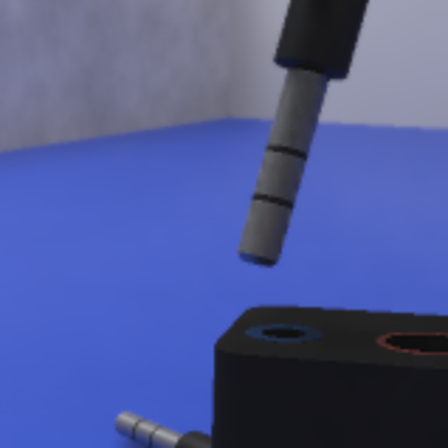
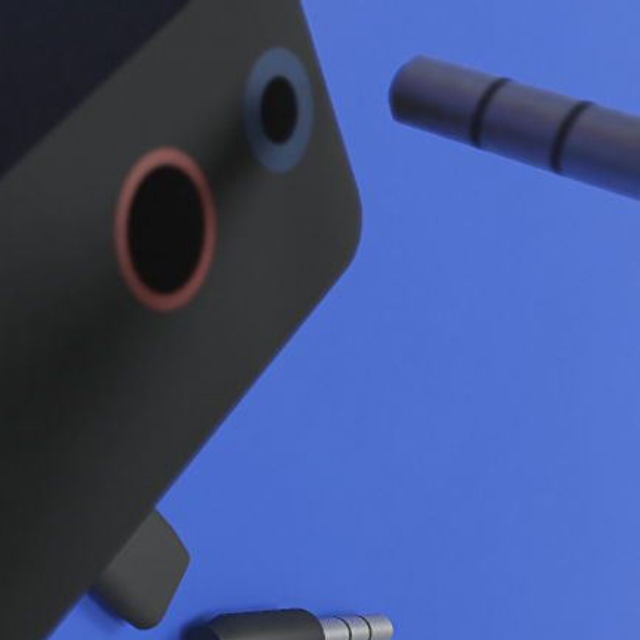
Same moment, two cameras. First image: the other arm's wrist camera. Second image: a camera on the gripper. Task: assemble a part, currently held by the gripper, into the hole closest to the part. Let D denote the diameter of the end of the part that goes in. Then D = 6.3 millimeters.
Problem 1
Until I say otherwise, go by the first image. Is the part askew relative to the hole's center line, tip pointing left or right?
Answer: left

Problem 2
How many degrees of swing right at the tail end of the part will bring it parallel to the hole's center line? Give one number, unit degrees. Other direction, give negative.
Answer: -13

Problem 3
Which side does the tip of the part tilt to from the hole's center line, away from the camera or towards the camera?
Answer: towards

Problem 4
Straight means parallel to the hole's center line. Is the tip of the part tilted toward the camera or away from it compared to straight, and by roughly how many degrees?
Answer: Toward the camera, 15°

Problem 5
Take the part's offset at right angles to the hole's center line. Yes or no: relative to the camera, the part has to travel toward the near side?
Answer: Yes

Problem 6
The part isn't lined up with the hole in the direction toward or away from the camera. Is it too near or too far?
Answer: Too far

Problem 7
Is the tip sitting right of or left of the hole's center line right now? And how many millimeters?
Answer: 4.5 mm left

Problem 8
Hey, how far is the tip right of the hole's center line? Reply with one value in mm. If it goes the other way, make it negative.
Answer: -4.5

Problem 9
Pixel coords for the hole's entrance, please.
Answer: [283, 333]

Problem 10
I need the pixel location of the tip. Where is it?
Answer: [255, 263]

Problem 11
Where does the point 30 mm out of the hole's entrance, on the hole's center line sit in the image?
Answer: [292, 131]

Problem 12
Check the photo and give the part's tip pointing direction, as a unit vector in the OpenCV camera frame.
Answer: [-0.26, 0.96, 0.05]

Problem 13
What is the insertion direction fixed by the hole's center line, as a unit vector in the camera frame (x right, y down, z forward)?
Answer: [0.01, 0.97, 0.25]

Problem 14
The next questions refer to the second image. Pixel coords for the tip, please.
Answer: [402, 86]

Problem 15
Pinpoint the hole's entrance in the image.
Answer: [278, 110]

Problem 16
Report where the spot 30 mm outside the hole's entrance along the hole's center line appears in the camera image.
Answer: [603, 82]

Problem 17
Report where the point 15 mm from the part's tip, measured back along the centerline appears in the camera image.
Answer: [554, 132]

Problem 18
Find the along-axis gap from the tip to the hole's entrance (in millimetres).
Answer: 10.2

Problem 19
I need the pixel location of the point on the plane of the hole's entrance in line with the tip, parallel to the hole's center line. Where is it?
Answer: [305, 95]

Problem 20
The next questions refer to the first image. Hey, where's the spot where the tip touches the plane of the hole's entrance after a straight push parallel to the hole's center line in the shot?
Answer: [253, 329]

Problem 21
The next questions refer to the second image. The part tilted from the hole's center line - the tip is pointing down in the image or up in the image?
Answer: up

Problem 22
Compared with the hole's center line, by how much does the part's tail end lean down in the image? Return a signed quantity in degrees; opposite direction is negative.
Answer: 20
